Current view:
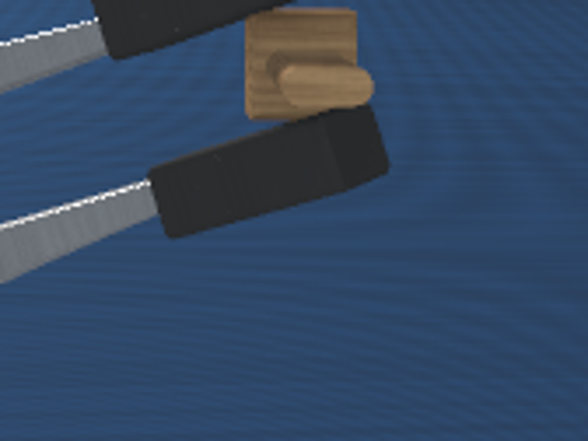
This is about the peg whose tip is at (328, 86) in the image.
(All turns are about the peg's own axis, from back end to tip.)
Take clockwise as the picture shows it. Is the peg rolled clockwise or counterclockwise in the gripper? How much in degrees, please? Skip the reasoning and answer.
Clockwise, 18 degrees

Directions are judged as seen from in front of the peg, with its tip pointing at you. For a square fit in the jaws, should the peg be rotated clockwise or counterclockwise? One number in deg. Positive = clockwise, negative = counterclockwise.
-18

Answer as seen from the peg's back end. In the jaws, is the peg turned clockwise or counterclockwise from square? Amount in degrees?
Counterclockwise, 18 degrees

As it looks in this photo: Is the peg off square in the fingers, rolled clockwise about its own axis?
Yes
